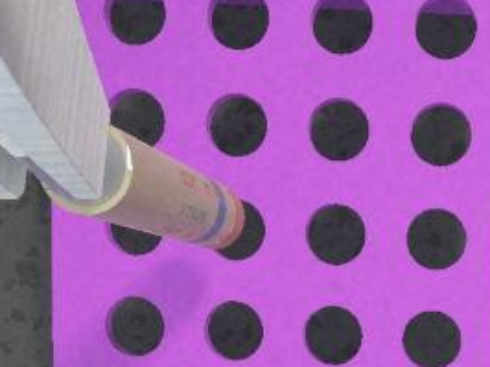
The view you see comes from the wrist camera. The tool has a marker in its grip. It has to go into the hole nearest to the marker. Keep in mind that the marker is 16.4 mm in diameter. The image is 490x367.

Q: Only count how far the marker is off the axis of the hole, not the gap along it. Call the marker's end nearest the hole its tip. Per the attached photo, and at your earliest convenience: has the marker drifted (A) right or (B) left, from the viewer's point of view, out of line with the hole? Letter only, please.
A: A
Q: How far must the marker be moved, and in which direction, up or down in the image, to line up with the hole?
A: 1.1 mm down
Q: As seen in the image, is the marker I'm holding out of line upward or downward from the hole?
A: upward
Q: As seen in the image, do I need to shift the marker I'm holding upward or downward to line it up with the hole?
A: downward
